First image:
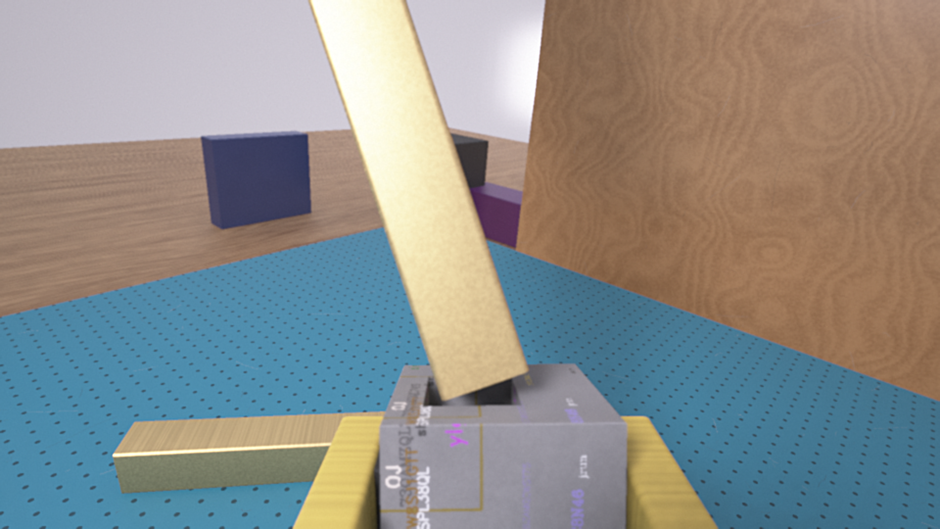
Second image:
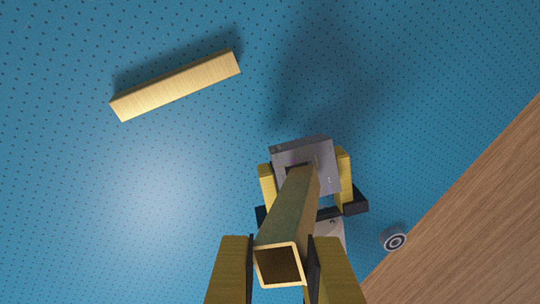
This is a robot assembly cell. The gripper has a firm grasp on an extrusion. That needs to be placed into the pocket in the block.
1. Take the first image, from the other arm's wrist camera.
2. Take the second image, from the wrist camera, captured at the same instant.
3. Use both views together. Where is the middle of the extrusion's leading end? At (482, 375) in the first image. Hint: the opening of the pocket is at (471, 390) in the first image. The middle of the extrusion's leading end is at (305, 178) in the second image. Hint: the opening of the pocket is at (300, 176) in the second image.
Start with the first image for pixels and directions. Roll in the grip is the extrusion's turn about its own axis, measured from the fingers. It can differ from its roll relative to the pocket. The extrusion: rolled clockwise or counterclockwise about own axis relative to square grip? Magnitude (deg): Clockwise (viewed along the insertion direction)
counterclockwise, 17°
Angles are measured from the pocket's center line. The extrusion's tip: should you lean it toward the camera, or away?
away
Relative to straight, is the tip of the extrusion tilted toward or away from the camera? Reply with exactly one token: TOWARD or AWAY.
TOWARD
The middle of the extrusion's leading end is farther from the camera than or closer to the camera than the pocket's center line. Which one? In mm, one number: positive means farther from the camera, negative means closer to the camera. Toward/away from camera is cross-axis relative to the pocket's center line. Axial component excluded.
-1.0
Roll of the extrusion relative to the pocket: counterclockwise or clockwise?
counterclockwise
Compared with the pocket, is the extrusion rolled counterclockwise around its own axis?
yes
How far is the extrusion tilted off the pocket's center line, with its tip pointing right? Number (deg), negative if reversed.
18
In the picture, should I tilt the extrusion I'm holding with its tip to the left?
Yes
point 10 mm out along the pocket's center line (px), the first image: (470, 348)
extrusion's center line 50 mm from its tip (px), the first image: (414, 172)
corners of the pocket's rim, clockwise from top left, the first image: (428, 377), (511, 376), (521, 405), (422, 406)
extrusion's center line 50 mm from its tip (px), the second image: (296, 205)
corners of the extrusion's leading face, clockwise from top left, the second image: (289, 168), (314, 163), (321, 188), (296, 192)
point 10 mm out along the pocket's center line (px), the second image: (303, 180)
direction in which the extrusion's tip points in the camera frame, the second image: [0.22, -0.24, 0.95]
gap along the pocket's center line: 3.8 mm
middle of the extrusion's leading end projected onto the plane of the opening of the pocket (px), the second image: (304, 177)
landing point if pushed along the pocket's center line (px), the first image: (482, 391)
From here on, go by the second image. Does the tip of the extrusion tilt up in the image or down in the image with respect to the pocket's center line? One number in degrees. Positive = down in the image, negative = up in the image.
-1
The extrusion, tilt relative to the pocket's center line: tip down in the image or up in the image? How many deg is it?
up, 1°
